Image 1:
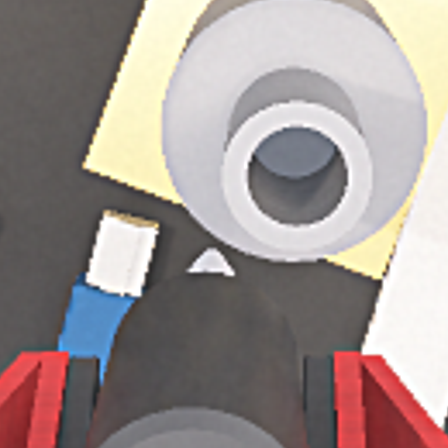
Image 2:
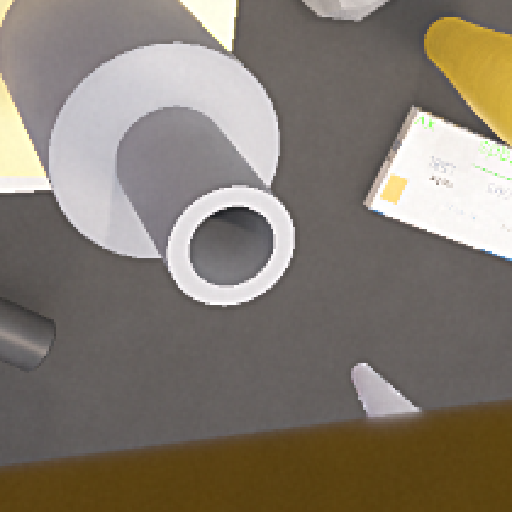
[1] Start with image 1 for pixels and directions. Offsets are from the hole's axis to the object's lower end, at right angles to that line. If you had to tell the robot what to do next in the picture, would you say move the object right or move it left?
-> I'd say move it right.
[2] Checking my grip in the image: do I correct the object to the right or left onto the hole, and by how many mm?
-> Right, 9.0 mm
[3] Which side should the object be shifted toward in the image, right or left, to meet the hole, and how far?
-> Right, 9.0 mm
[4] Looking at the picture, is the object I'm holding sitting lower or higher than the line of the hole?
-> higher
